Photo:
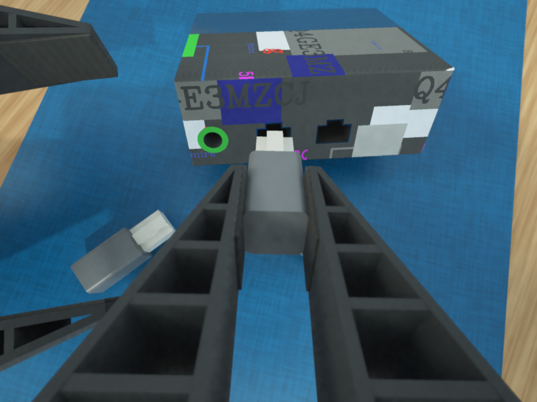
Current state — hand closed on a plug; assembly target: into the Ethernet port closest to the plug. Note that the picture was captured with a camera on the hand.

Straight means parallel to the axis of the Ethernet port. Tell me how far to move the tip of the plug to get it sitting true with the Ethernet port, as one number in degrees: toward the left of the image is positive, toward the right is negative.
4°
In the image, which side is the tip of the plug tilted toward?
Right
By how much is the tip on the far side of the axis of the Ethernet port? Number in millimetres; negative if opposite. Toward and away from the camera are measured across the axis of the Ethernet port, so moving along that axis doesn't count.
-6.6
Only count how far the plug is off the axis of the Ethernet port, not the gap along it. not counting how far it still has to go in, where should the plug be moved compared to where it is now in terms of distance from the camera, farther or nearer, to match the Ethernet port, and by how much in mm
farther, 6.6 mm
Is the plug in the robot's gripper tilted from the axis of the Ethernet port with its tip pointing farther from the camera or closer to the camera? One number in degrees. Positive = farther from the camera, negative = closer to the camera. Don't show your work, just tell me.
4
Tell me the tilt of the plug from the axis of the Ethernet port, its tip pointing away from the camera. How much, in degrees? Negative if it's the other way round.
4
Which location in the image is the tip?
(274, 145)
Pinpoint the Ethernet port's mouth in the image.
(273, 137)
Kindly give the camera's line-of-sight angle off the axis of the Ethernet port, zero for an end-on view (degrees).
33°
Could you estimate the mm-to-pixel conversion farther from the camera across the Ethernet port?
2.2
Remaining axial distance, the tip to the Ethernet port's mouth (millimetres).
15.3 mm
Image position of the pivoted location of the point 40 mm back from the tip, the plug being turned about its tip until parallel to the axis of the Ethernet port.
(289, 238)
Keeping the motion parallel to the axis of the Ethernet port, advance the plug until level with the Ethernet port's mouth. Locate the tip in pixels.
(270, 122)
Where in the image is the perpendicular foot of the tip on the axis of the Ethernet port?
(277, 161)
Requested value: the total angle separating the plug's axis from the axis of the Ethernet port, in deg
6°
